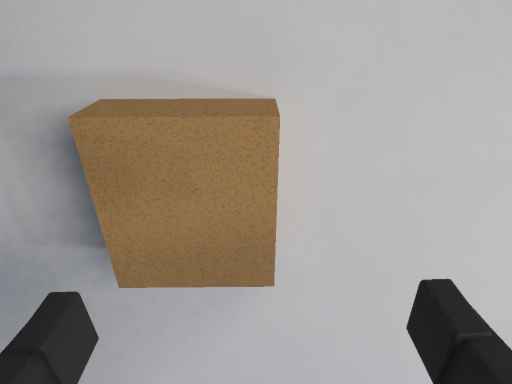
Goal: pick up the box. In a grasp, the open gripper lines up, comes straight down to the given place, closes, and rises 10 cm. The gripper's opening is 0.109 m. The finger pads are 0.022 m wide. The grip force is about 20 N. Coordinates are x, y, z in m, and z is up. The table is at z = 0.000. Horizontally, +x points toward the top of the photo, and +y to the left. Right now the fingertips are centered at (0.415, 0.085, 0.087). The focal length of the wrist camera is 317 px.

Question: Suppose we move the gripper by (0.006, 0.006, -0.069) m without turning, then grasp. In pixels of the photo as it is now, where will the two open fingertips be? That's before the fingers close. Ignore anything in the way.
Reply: (135, 197) and (345, 189)

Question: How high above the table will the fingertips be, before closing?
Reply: 0.018 m

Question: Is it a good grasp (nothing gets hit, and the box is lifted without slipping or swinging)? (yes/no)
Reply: no
